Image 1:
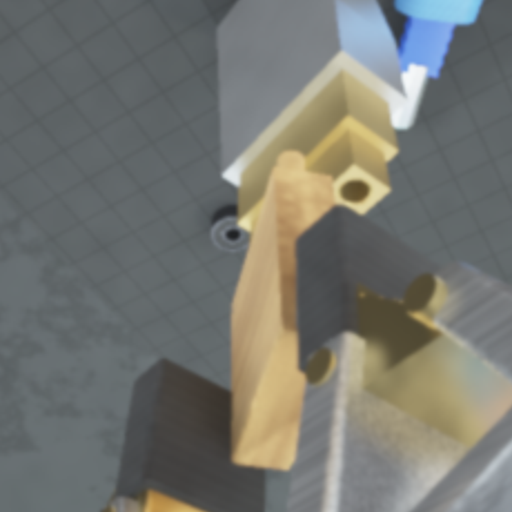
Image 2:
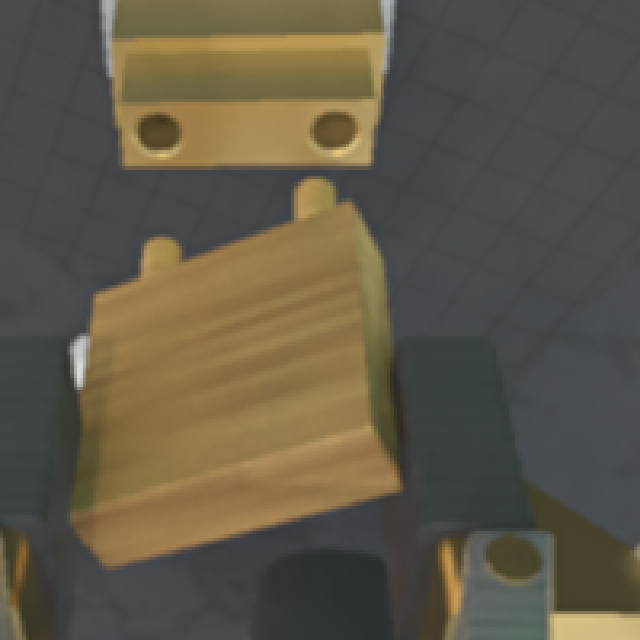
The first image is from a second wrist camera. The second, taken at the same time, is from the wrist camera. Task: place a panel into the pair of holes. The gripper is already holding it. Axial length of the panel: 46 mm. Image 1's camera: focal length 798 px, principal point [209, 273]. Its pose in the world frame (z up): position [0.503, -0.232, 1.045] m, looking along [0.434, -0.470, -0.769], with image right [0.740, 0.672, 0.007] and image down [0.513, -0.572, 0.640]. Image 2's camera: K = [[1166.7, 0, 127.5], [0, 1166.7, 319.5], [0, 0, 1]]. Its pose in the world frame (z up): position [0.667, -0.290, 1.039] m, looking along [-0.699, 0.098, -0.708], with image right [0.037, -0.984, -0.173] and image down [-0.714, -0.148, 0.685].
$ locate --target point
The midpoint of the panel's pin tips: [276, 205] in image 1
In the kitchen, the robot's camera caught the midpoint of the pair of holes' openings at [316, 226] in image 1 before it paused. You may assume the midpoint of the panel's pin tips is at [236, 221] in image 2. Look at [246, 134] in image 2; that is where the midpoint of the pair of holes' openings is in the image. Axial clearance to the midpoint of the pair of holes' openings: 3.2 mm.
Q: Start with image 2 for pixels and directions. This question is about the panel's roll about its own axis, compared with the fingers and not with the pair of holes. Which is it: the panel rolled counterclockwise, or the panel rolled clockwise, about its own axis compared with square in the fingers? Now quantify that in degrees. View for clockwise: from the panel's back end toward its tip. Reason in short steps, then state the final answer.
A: Across its tip, its midline runs from [147, 255] to [332, 185]
Square in the fingers, that would run from [135, 221] to [340, 221]
So it's rolled about 26° counterclockwise
So: counterclockwise, 26°
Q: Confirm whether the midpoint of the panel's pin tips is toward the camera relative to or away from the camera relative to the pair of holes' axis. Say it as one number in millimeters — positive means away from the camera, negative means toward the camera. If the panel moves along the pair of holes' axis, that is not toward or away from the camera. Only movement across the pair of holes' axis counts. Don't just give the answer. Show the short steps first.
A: Image 2: tip at [236, 221], pair of holes at [246, 134]
Image 1: tip at [276, 205], pair of holes at [316, 226]
Let g be the gap along the axis, d the offset away from image 2's camera, and s the offset to the right in image 2
s ≈ -1.1 mm
In image 2 it looks 11.1 mm out along the axis: 0.57 g + 0.82 d + 0.01 s = 11.1
In image 1 it looks -4.5 mm out along the axis: 0.66 g - 0.53 d + 0.54 s = -4.5
Solving: g = 3.2 mm, d = 11.3 mm
So: 11.3
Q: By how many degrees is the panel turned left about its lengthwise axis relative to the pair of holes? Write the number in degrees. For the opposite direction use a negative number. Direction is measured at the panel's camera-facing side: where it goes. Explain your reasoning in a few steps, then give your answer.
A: Across its tip, its midline runs from [147, 255] to [332, 185]
Matched to the pair of holes, that would run from [135, 221] to [340, 221]
So it's rolled about 26° left
So: 26
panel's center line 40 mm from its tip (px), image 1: [284, 373]
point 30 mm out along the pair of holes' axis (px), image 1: [324, 342]
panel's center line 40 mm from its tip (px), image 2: [229, 457]
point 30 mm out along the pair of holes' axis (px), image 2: [245, 297]
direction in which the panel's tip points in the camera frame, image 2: [0.09, -0.67, 0.73]
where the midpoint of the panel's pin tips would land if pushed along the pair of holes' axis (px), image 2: [237, 206]
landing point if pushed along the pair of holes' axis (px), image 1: [276, 195]
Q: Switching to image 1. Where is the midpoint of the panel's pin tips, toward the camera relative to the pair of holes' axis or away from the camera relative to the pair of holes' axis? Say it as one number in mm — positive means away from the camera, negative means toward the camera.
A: -8.5
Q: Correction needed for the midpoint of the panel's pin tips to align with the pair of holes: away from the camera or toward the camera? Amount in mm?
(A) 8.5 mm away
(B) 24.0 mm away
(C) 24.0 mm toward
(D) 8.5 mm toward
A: A
